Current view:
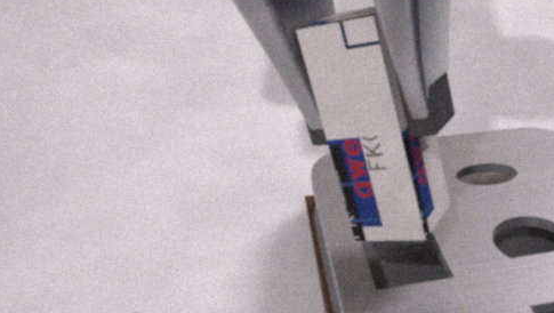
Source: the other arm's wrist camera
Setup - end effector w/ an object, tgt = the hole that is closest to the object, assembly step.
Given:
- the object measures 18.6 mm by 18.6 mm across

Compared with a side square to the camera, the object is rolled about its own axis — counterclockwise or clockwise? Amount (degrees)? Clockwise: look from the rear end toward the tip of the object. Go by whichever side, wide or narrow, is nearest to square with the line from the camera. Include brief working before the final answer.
Across its tip, its midline runs from (371, 223) to (438, 221)
Square to the camera, that would run from (367, 231) to (440, 213)
So it's rolled about 28° clockwise
Answer: 28° clockwise
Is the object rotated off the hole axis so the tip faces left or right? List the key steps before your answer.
Tip at (404, 222)
50 mm back along its center line: (354, 21)
If it were straight, that would be at (405, 24)
The difference has a component of 52.3 px left
At about 4.68 px/mm, that's 52.3 / 4.68 = 11.2 mm
Its rear end leans asin(11.2 / 50) = 13° that way, so its tip points right
Answer: right
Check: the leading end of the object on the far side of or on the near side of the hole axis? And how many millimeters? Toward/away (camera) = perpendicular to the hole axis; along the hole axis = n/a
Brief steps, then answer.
Tip at (404, 222), hole at (405, 258)
Gap along the axis ≈ 12.1 mm
Pushed straight in, it lands at (403, 260)
Its miss has a component of 1.6 px to the near side
Scale that way ≈ 2.44 px/mm
Offset = 1.6 / 2.44 = 0.7 mm
Answer: 0.7 mm to the near side
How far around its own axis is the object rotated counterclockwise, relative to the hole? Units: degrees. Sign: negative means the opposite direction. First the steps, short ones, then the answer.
Across its tip, its midline runs from (371, 223) to (438, 221)
Matched to the hole, that would run from (368, 233) to (439, 211)
So it's rolled about 35° clockwise
Answer: -35
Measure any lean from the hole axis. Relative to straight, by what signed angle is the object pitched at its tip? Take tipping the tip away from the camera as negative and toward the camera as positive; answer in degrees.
+10°
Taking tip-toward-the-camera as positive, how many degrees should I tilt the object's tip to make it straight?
-10 degrees
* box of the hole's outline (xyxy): [361, 231, 454, 290]
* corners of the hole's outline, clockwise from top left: (361, 241), (431, 231), (454, 277), (376, 290)
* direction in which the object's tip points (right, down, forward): [0.22, 0.91, 0.35]
